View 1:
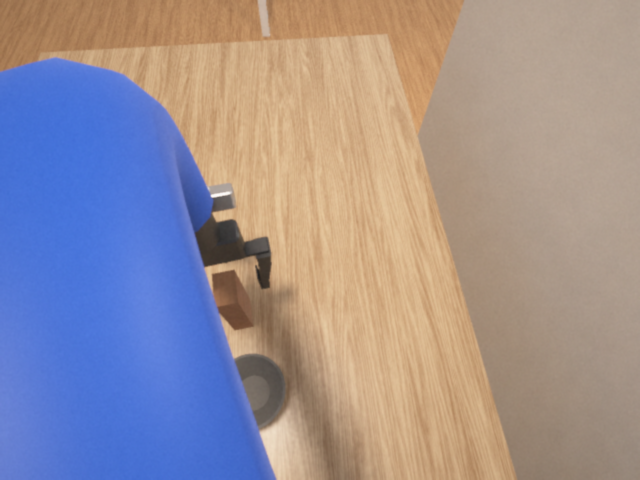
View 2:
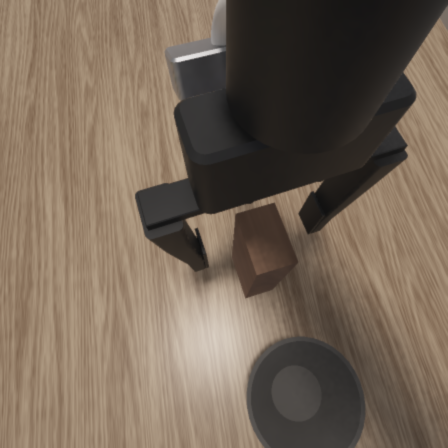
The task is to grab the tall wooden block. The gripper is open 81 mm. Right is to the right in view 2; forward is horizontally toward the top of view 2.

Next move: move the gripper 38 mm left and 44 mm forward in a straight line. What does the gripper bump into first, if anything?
Nothing
